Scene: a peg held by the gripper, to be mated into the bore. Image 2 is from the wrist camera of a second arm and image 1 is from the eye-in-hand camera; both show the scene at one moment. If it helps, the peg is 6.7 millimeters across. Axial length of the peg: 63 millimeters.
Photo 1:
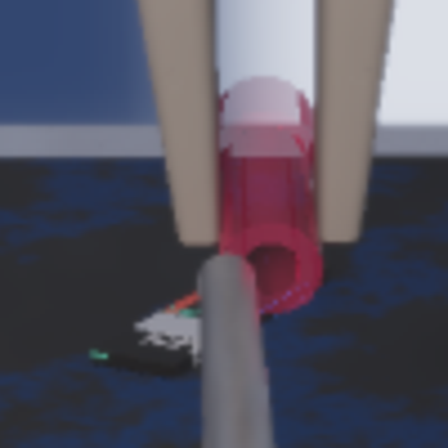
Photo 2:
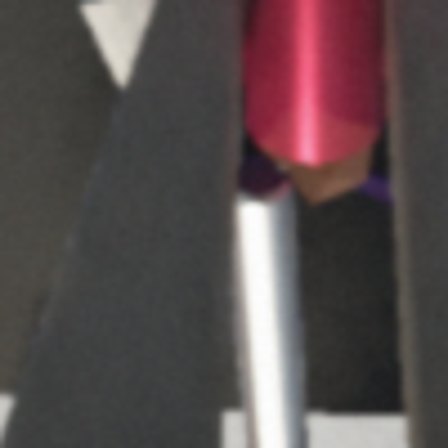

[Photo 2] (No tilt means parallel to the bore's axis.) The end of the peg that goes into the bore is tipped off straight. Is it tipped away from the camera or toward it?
away

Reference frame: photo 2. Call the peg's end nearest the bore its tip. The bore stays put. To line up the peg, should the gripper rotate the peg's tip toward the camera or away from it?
Rotate the tip 2° toward the camera.

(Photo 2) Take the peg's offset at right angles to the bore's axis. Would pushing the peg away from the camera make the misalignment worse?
No

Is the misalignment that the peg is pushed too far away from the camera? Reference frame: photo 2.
No

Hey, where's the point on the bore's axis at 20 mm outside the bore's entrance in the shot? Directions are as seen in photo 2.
(314, 266)

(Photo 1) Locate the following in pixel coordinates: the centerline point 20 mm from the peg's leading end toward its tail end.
(232, 359)

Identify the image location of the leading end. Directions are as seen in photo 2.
(256, 177)

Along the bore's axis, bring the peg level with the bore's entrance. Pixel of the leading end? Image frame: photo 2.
(255, 132)

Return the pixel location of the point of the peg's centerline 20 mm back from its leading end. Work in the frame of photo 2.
(267, 323)

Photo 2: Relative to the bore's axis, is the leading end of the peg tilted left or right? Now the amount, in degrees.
2° left

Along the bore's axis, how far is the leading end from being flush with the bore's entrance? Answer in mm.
6 mm

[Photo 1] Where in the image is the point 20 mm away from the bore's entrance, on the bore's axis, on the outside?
(275, 353)

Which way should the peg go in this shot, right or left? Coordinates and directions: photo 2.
It should go right.

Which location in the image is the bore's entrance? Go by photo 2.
(314, 118)

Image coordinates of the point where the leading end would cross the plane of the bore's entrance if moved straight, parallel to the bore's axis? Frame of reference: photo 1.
(226, 255)

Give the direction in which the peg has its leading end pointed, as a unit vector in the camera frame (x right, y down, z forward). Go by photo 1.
[-0.06, -0.32, 0.94]

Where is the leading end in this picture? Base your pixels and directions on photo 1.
(226, 277)

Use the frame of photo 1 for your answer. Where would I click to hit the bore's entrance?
(271, 269)

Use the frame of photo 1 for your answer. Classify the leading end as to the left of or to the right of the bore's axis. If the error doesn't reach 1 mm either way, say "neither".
Left

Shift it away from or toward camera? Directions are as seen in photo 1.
Away

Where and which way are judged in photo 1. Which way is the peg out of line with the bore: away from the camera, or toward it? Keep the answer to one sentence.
It is out of line toward the camera.
